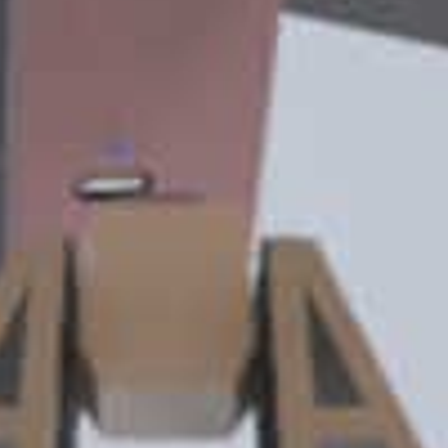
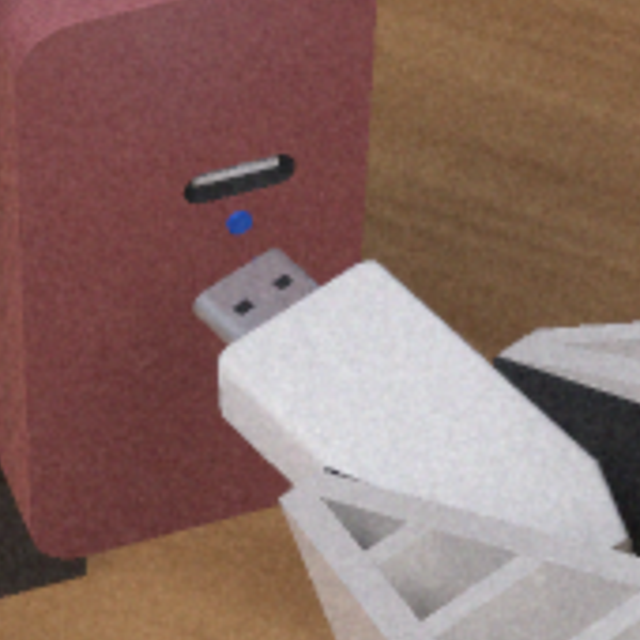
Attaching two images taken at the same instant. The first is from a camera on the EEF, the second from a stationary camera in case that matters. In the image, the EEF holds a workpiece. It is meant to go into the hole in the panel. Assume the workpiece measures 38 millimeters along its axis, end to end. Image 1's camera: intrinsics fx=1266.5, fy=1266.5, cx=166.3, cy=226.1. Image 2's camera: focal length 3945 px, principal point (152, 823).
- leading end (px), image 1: (166, 203)
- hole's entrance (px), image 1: (114, 187)
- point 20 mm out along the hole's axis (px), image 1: (172, 272)
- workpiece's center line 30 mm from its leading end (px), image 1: (166, 359)
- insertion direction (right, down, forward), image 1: [-0.31, -0.43, 0.85]
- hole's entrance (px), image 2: (239, 179)
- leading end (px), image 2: (236, 280)
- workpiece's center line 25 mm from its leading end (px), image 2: (454, 483)
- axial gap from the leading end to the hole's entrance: 8.1 mm
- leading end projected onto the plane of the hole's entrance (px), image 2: (199, 204)
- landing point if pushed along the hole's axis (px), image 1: (143, 172)
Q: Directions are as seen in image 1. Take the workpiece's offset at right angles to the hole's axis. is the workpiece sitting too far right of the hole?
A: yes
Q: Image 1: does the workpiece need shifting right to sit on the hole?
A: no
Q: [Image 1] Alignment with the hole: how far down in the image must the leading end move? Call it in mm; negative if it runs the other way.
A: 1.3
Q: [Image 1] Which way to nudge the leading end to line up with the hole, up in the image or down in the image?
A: down
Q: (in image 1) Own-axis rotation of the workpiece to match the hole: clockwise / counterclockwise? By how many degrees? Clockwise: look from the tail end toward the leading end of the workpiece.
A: clockwise, 4.6°
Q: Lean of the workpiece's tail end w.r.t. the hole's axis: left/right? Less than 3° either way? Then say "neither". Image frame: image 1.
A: left
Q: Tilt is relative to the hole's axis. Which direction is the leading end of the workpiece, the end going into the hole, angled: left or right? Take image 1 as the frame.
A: right
